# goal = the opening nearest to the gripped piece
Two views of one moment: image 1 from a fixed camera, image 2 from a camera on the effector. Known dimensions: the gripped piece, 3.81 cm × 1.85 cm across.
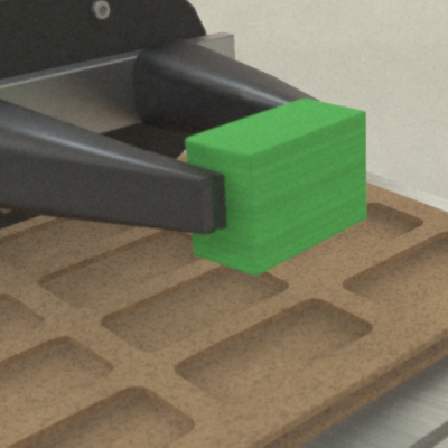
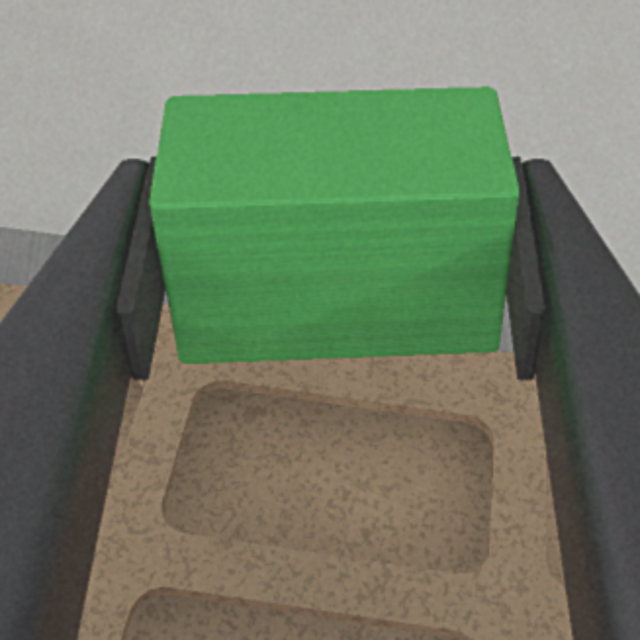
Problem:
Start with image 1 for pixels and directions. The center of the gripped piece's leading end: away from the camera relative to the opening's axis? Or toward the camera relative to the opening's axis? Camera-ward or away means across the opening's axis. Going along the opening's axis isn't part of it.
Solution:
Toward

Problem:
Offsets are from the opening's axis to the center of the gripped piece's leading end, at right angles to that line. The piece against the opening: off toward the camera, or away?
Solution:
toward the camera

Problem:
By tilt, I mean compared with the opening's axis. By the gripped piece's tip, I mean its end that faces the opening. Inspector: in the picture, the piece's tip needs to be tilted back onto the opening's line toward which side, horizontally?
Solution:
Right

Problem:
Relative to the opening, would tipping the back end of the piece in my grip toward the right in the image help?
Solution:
No

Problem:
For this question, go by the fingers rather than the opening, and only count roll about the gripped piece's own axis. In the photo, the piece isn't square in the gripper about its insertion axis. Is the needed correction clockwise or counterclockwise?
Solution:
Clockwise

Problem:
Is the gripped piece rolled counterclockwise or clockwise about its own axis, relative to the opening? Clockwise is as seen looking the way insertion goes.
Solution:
Counterclockwise

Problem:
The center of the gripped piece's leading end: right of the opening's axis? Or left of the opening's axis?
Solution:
Right

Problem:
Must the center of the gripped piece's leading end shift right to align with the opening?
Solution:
No

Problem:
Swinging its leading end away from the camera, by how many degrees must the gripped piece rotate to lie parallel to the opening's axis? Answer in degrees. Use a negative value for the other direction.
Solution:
2
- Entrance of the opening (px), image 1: (276, 346)
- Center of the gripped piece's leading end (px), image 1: (284, 236)
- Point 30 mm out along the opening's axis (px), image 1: (265, 232)
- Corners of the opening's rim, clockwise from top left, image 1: (166, 367), (313, 295), (380, 327), (232, 409)
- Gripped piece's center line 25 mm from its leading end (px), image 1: (280, 129)
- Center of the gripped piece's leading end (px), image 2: (338, 300)
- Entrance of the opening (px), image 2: (333, 470)
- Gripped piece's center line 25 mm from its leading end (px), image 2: (333, 149)
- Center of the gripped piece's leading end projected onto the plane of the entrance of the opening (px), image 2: (329, 439)
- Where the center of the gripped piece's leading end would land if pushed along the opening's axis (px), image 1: (294, 352)
